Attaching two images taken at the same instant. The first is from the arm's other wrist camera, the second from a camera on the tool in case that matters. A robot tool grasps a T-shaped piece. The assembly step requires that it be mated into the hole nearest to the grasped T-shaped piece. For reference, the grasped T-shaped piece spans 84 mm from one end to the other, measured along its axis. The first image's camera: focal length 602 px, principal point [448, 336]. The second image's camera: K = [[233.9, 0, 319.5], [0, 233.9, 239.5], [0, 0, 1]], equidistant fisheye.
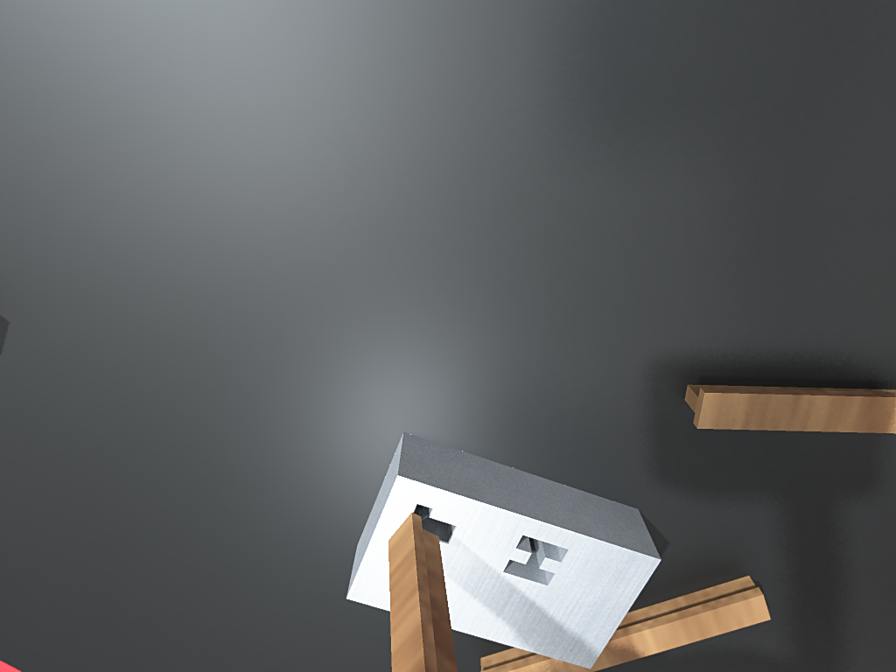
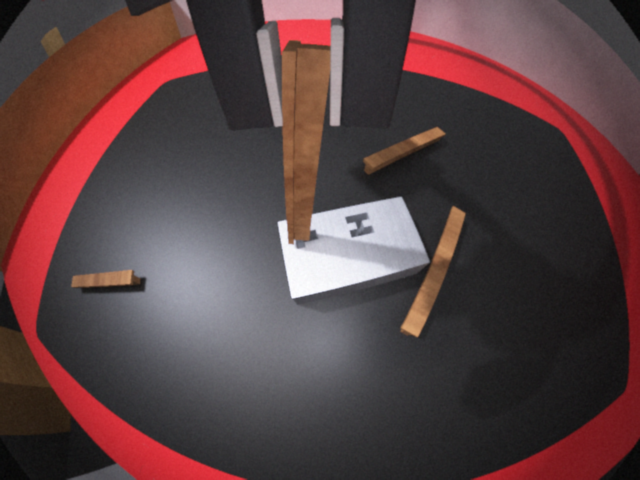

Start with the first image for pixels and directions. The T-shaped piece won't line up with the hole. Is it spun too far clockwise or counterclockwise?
It's spun 15.2° too far clockwise.
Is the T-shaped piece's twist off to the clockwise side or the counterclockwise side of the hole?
clockwise
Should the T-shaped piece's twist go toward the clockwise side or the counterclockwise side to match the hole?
counterclockwise
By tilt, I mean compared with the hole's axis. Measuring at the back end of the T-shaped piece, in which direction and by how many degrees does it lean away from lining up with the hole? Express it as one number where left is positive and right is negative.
-6.6°
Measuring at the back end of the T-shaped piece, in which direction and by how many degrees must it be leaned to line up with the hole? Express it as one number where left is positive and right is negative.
+6.6°
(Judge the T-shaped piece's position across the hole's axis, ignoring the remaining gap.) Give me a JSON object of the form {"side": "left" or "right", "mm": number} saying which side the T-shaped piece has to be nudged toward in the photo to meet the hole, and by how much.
{"side": "right", "mm": 3.3}
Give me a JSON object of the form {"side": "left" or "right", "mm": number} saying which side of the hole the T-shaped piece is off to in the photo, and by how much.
{"side": "left", "mm": 3.3}
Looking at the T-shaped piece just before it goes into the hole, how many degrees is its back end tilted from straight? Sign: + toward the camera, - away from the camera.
-1.6°
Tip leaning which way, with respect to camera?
Toward the camera.
